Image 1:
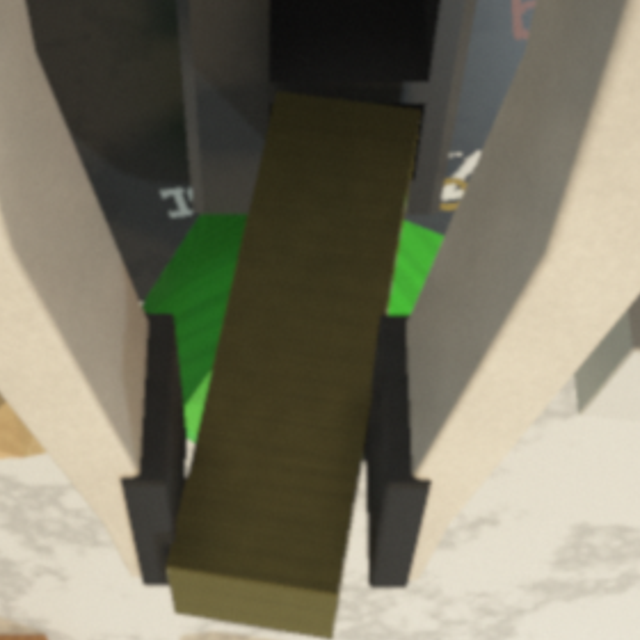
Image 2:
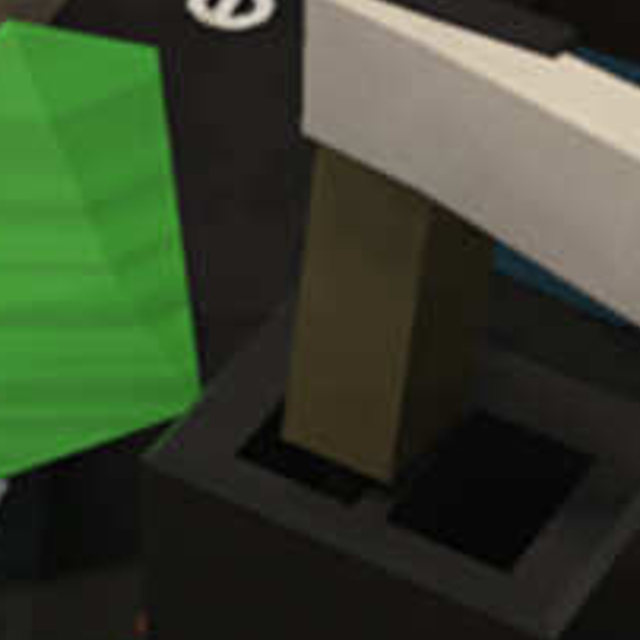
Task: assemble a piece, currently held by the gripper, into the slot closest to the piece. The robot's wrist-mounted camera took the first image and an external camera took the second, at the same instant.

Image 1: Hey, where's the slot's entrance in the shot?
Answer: (344, 142)
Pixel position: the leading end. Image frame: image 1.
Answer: (345, 135)
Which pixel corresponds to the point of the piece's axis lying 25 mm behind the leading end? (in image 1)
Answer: (320, 264)
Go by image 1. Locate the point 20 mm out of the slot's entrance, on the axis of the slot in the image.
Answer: (346, 243)
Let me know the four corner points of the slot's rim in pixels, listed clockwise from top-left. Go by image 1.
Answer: (268, 102), (426, 102), (414, 180), (268, 180)
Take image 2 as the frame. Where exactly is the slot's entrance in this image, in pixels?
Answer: (340, 424)
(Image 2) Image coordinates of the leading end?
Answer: (377, 421)
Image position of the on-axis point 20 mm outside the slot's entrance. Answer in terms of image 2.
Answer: (344, 311)
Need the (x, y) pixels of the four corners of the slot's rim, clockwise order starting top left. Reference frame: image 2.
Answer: (328, 345), (446, 394), (353, 508), (232, 455)
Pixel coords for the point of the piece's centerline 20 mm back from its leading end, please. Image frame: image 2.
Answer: (395, 292)
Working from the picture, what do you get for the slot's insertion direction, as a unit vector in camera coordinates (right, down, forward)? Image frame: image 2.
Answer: [0.04, 0.70, 0.72]
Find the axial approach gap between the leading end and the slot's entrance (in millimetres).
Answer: 3.3
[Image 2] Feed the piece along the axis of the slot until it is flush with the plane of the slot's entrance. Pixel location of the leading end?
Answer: (376, 439)
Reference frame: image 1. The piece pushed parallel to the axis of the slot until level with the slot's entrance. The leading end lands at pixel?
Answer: (345, 119)
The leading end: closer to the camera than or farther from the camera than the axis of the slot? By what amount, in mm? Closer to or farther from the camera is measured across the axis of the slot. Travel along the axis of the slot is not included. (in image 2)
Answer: 2.5 mm closer
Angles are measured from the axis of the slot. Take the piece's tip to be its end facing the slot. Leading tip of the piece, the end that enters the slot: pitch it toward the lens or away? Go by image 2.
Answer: Away
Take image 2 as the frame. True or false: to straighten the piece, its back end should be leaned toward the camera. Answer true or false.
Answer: true
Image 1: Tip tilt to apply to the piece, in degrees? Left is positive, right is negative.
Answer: +10°
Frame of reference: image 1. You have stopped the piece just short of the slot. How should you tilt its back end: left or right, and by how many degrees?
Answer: Right, 10°
